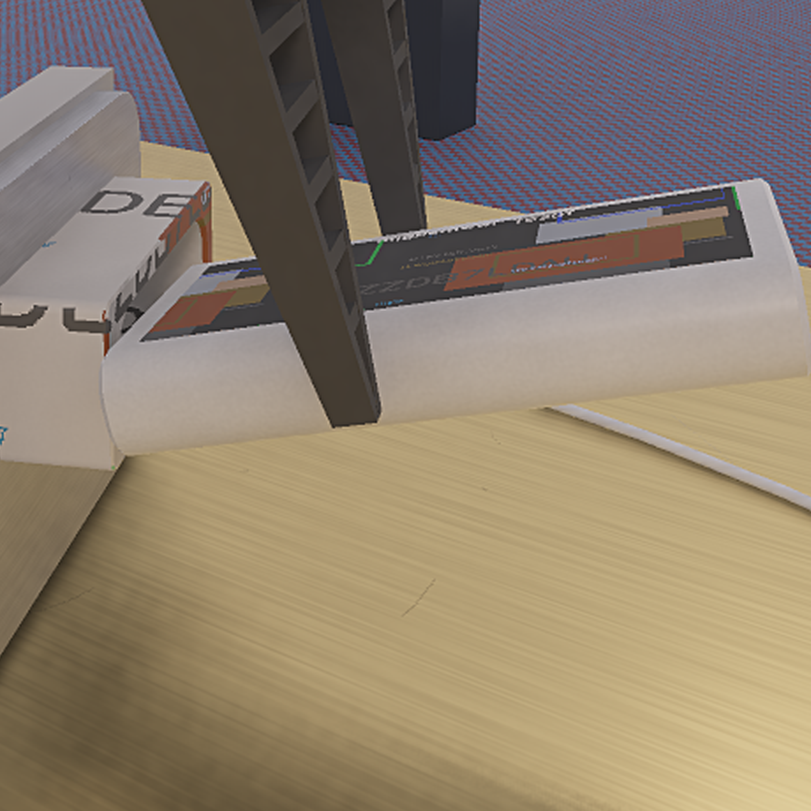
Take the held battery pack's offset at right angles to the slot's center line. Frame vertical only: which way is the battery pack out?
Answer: Toward the bottom
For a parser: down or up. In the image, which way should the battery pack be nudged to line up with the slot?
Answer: up
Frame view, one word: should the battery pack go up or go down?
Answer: up
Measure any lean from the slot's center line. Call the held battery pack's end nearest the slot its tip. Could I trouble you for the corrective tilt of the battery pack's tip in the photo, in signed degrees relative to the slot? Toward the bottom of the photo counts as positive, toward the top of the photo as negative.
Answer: -11°
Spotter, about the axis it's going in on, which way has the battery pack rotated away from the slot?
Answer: Clockwise
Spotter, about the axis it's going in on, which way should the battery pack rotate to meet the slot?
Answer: Counterclockwise
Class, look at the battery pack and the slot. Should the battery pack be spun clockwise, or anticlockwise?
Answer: anticlockwise
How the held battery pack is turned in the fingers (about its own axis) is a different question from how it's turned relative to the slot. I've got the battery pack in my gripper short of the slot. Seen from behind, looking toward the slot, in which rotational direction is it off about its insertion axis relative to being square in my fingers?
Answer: Clockwise
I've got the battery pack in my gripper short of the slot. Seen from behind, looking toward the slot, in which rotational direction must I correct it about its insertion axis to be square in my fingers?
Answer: Counter-clockwise
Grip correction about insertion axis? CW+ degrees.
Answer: -3°
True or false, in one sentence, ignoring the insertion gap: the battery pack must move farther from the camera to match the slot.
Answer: True, it must move farther from the camera.
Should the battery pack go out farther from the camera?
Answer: Yes
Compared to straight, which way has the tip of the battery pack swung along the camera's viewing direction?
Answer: Away from the camera
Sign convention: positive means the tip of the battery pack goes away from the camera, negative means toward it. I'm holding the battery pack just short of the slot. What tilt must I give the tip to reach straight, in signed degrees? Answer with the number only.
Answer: -6
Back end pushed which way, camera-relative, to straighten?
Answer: Away from the camera.
